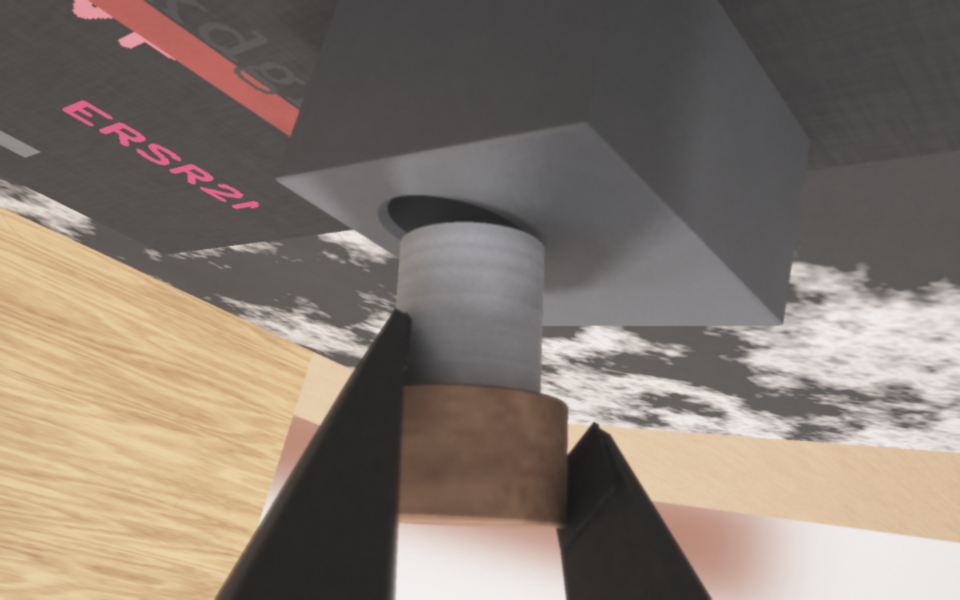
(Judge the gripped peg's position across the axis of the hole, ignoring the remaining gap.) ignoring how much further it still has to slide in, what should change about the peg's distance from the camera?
make it farther

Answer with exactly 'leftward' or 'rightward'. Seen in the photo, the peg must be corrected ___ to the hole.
leftward

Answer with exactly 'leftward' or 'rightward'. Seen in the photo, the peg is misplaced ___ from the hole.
rightward

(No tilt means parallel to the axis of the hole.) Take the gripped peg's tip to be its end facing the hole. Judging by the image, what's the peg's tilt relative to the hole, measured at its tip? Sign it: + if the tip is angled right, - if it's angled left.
-12°

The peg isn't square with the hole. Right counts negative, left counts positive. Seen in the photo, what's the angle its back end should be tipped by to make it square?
12°
